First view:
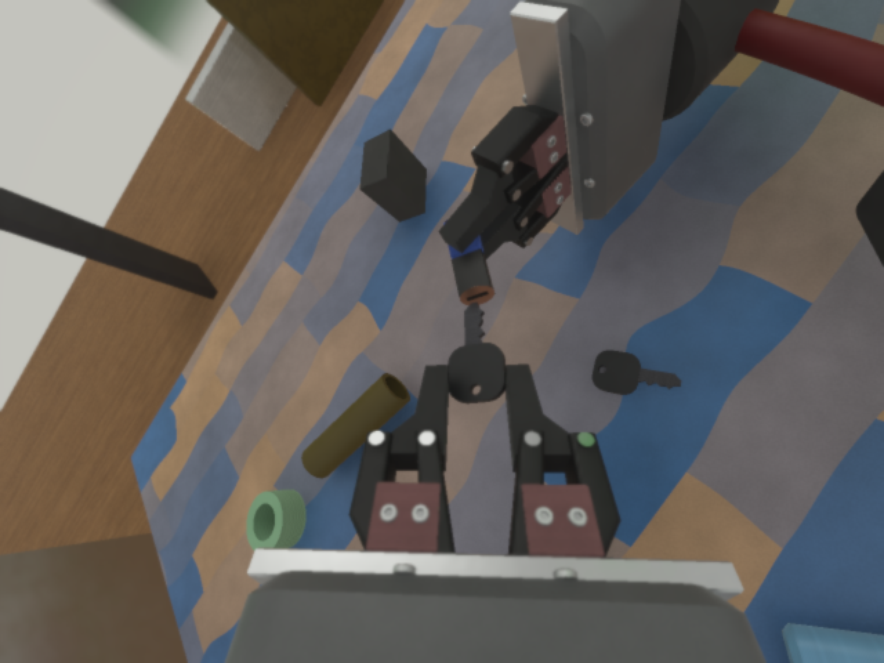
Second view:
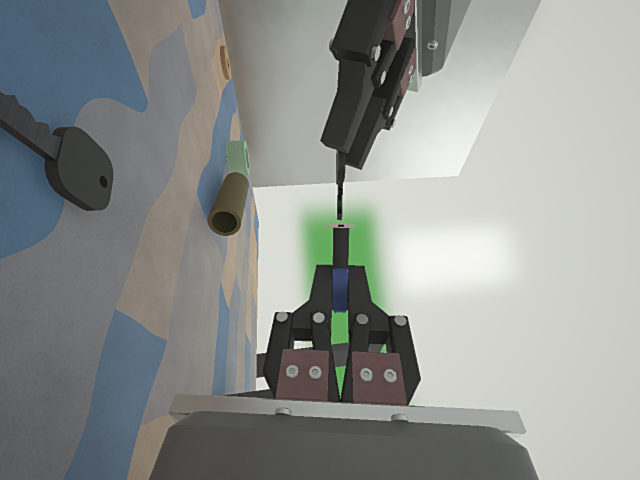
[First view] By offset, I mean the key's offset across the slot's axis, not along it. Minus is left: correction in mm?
1.7 mm
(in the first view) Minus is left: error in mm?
-1.7 mm
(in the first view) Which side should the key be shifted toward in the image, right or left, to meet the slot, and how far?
Right, 1.7 mm
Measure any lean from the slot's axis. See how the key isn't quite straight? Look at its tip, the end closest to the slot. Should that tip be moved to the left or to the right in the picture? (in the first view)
Left
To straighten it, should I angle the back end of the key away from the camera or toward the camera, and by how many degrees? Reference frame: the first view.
Toward the camera, 2 degrees
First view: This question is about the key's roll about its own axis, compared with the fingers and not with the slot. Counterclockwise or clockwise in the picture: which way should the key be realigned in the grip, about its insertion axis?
clockwise
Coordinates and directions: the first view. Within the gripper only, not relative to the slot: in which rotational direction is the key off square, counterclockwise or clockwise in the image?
Counterclockwise
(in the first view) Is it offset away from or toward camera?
Away
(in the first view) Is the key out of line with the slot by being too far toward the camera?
No
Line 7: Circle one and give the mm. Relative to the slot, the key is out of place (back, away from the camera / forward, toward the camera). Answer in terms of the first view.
Back, away from the camera, 1.0 mm
